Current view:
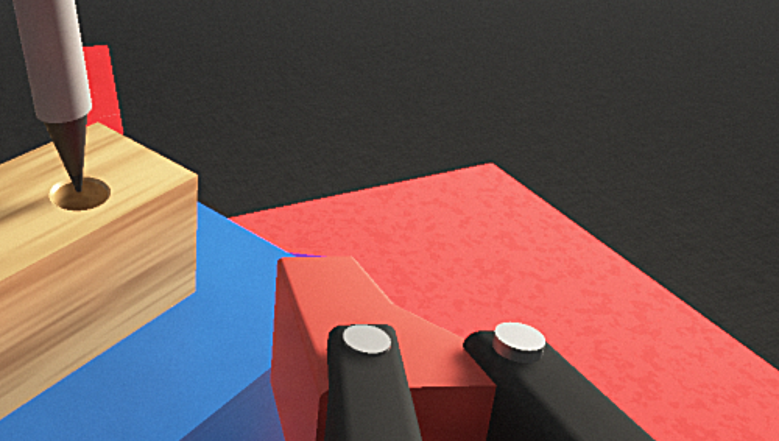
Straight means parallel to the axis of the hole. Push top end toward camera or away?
toward

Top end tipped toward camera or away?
away

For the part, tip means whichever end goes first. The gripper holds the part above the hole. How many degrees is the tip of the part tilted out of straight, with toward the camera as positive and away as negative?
+1.6°

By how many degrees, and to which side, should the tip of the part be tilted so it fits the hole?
5.6° to the left
